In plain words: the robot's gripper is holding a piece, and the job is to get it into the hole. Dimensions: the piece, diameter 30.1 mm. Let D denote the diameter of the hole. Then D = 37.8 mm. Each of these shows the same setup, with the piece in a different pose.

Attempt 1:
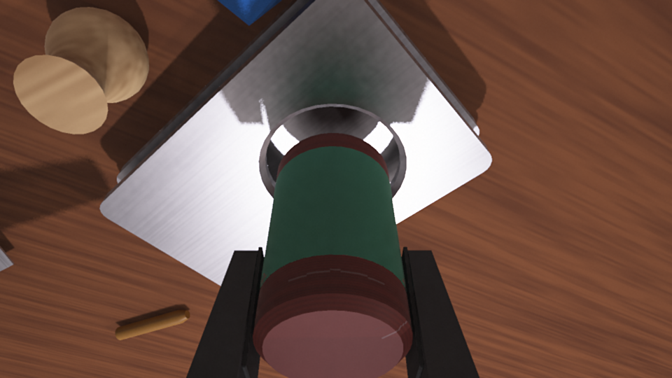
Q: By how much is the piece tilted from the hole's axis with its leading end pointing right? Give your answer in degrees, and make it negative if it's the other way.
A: 0.0

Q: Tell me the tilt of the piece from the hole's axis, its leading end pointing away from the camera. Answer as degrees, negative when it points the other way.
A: 0.0
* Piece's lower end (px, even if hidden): (332, 175)
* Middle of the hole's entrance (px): (332, 169)

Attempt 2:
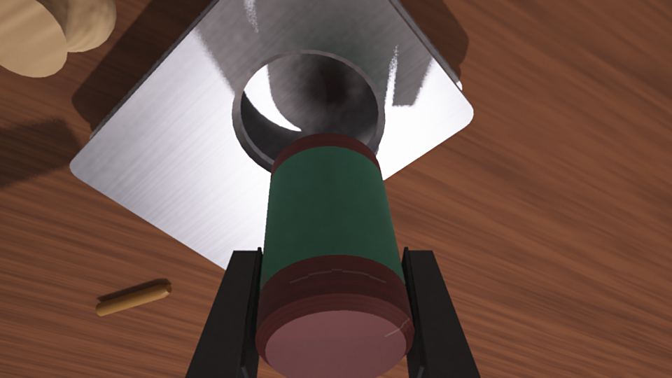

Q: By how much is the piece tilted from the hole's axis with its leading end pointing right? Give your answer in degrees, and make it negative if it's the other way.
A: -2.7

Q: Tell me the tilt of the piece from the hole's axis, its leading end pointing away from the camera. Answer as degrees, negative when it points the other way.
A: 0.0
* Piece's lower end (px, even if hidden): (325, 175)
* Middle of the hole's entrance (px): (308, 123)

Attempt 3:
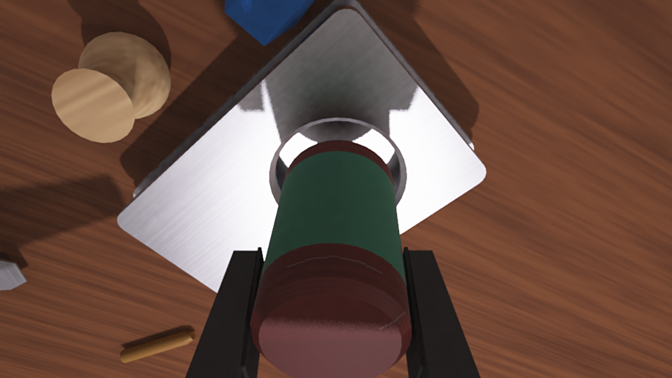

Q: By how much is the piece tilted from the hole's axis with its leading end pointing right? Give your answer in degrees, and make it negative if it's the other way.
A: 2.4

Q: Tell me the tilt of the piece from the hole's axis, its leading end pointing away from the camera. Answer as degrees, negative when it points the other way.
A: 0.2
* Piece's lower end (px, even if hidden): (338, 184)
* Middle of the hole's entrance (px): (337, 181)
